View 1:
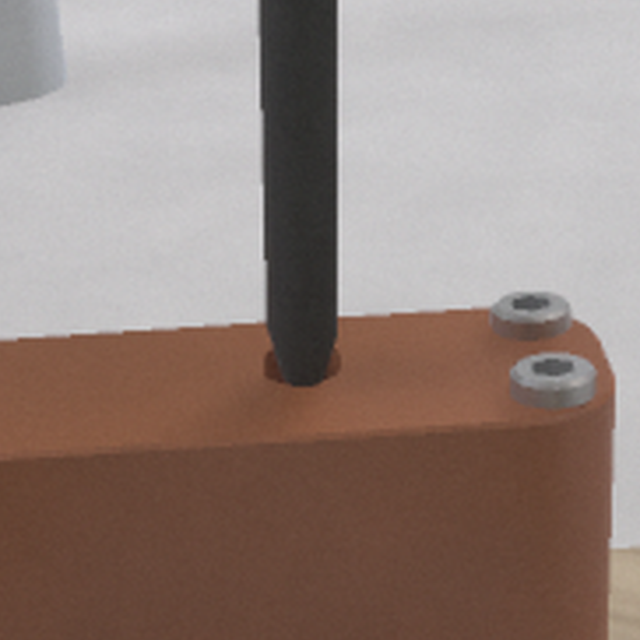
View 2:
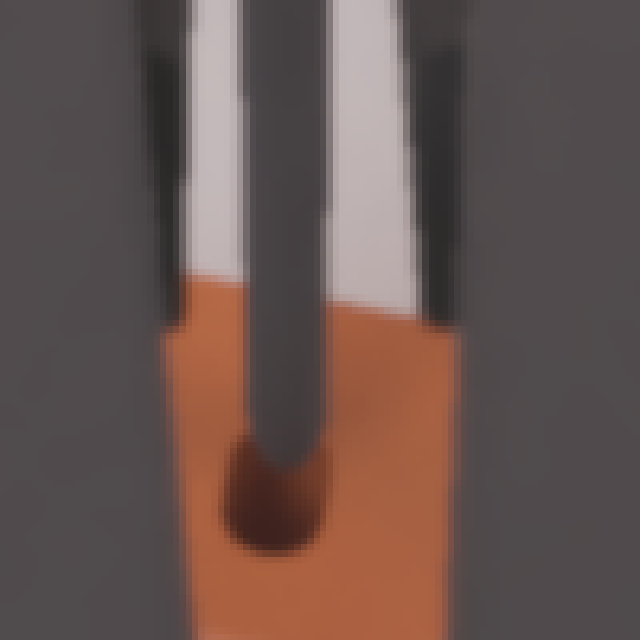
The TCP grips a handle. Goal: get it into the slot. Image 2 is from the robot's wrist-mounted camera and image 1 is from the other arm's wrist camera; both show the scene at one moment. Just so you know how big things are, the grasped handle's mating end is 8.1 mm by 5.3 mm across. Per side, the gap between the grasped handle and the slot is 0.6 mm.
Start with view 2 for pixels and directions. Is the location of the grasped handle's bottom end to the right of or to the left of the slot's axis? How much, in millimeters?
right, 0.4 mm
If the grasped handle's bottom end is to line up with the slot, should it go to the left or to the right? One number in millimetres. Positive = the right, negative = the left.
-0.4
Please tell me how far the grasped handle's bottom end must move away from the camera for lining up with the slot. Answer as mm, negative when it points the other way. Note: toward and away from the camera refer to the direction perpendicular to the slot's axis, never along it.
-3.4
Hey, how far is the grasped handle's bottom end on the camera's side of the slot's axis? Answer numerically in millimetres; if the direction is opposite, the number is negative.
-3.4
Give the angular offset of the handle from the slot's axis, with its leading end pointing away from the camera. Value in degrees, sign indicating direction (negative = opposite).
0
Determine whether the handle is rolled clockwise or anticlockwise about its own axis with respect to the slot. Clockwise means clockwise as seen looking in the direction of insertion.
anticlockwise
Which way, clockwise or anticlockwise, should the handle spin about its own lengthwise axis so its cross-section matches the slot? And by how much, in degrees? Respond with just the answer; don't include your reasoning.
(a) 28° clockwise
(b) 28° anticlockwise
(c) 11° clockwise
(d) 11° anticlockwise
c
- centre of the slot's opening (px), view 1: (301, 362)
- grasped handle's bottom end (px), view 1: (301, 375)
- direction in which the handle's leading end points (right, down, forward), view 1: [0.02, 0.86, 0.51]
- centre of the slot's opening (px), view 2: (276, 487)
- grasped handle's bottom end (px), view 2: (287, 437)
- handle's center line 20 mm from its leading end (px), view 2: (285, 209)
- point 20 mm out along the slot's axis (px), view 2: (292, 261)
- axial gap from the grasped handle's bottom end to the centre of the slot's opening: 0.2 mm
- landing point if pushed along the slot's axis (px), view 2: (287, 439)
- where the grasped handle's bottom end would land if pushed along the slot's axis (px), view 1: (302, 378)
